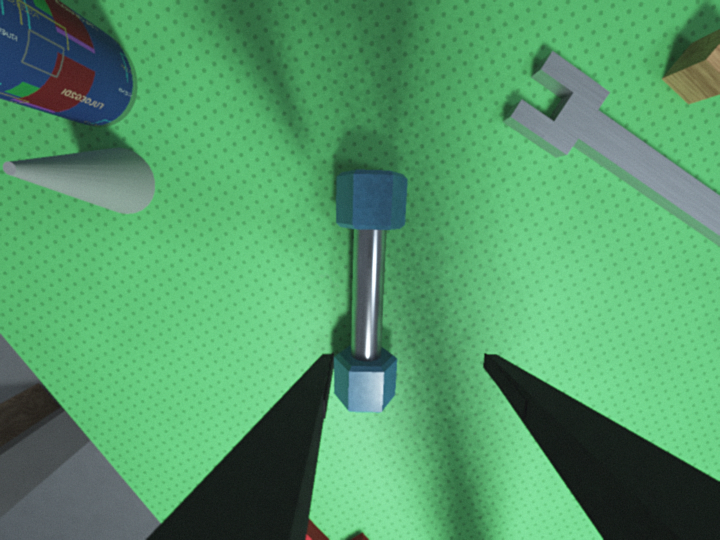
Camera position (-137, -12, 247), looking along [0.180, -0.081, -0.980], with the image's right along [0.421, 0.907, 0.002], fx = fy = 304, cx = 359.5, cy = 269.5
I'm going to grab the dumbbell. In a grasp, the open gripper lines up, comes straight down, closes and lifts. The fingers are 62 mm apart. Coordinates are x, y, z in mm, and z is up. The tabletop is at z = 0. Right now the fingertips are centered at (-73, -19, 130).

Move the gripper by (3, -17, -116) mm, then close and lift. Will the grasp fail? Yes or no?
No

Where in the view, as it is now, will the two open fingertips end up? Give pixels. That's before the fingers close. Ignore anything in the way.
(328, 299) and (406, 300)

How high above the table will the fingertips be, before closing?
15 mm
